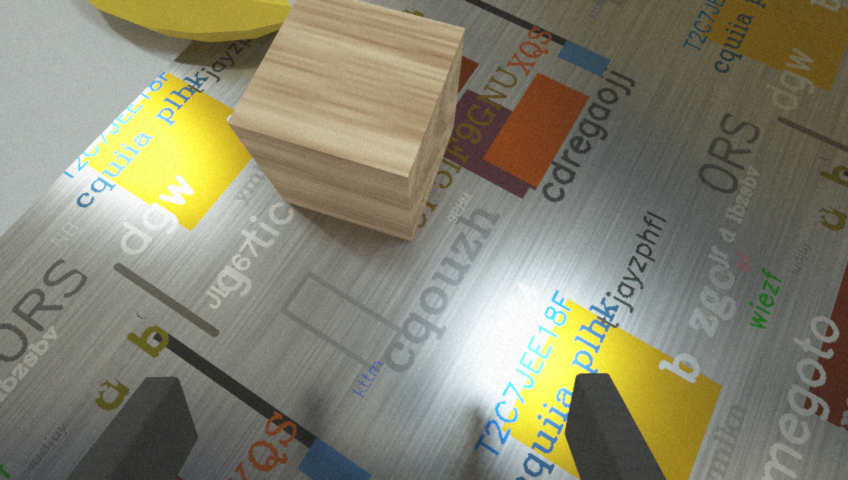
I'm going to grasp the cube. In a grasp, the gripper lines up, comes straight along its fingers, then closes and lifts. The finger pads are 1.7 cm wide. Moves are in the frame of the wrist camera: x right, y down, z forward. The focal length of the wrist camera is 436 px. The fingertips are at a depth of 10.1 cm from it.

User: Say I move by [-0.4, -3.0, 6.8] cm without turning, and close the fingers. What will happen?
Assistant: The fingers miss it, and close on air.
